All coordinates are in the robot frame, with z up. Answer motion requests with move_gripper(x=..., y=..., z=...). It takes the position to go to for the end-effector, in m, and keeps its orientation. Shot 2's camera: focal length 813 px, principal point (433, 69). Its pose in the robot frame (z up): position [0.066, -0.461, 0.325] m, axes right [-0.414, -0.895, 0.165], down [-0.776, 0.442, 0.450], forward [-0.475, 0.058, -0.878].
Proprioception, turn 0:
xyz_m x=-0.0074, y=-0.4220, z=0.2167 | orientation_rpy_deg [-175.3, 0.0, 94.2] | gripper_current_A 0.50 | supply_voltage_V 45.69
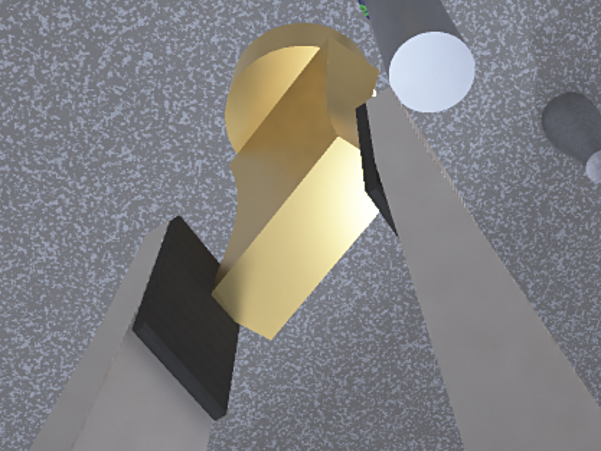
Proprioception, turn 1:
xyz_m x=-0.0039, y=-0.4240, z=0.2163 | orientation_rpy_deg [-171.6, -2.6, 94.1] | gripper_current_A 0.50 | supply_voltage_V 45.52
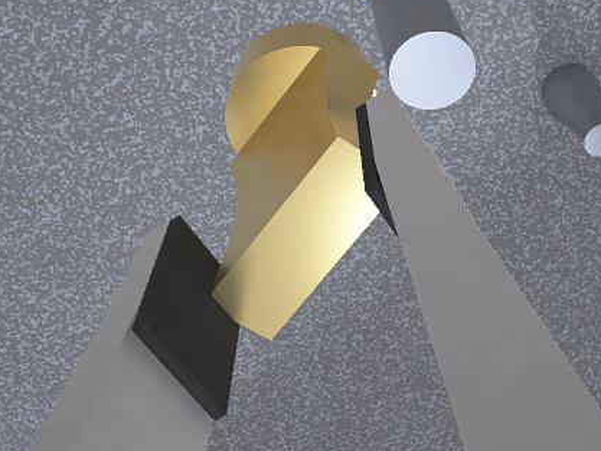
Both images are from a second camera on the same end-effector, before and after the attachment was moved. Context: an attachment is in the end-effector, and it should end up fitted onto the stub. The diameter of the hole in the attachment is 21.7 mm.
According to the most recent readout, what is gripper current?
0.50 A
